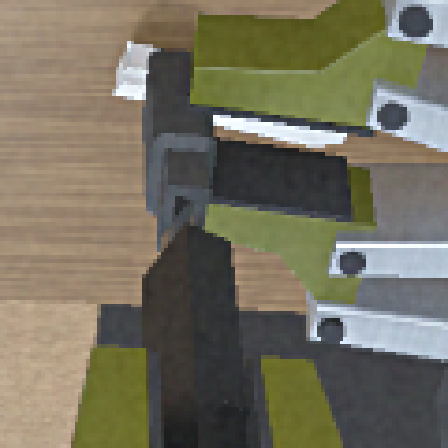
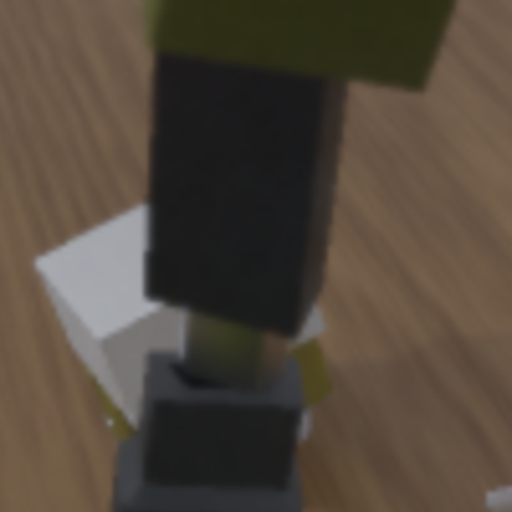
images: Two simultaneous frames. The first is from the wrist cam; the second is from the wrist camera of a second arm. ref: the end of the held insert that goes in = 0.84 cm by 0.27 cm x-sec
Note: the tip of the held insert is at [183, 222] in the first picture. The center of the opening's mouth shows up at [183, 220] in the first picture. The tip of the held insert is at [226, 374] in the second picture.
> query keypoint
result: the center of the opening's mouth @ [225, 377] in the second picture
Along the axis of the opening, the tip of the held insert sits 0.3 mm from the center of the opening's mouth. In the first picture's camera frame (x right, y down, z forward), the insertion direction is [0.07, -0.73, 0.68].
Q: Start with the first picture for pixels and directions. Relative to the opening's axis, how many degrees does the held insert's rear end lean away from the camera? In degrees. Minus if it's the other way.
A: 3
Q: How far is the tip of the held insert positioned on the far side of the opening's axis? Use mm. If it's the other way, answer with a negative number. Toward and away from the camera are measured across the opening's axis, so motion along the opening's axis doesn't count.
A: 0.0
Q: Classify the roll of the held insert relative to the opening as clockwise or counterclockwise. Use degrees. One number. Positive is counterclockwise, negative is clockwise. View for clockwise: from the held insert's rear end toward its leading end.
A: -24
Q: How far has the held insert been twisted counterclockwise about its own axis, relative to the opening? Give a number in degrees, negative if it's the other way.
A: -24
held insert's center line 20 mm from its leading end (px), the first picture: [189, 328]
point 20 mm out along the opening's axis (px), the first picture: [189, 321]
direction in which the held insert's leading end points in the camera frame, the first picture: [0.07, -0.76, 0.64]
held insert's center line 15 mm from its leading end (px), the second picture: [241, 208]
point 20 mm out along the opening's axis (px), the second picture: [260, 150]
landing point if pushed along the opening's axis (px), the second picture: [225, 377]
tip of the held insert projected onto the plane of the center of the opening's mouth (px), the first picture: [183, 220]
